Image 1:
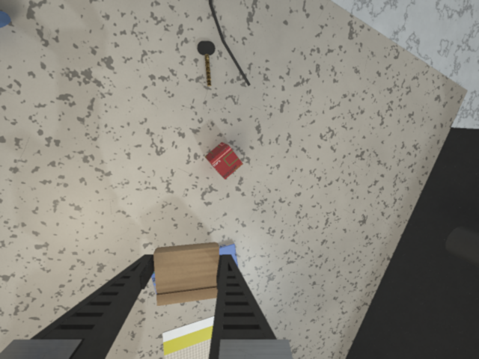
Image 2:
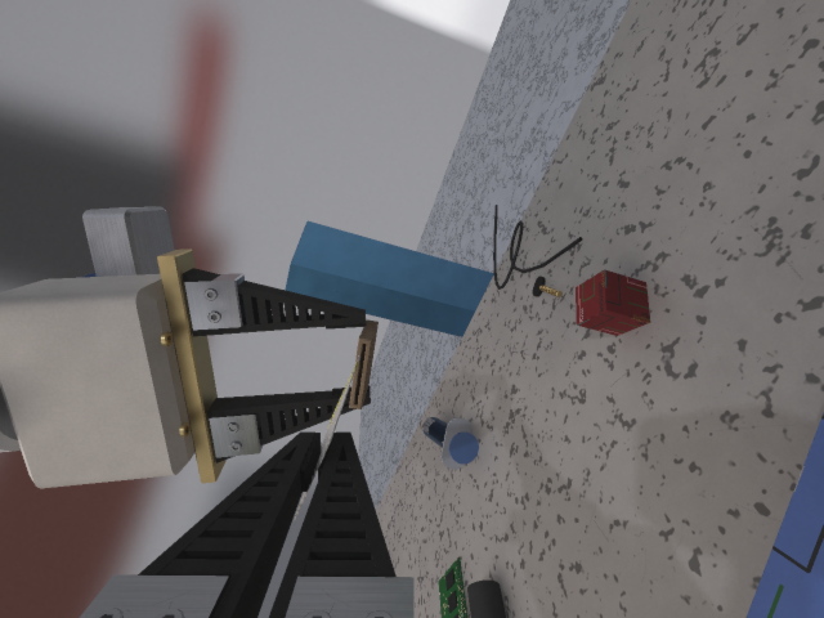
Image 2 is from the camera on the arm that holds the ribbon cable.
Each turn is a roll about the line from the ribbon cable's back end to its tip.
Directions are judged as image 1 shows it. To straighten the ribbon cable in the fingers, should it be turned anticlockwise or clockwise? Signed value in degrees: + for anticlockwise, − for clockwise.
-24
